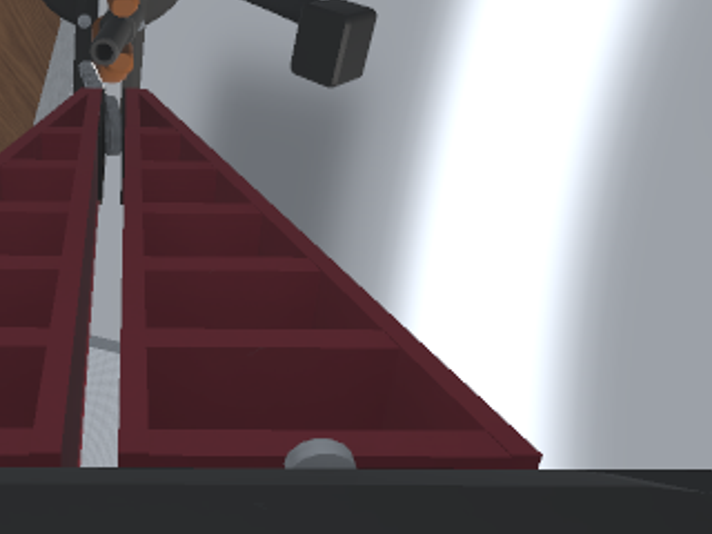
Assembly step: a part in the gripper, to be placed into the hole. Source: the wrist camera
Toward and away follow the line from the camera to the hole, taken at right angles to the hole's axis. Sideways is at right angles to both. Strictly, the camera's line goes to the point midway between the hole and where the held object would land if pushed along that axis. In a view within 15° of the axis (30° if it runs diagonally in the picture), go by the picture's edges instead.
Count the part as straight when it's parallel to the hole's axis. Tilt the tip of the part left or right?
Right
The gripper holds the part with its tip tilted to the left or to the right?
The tip is tilted to the left.
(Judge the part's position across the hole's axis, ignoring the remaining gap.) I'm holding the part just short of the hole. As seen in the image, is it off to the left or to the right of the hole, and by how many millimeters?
To the left, 2 mm
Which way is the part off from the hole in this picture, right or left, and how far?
Left, 2 mm
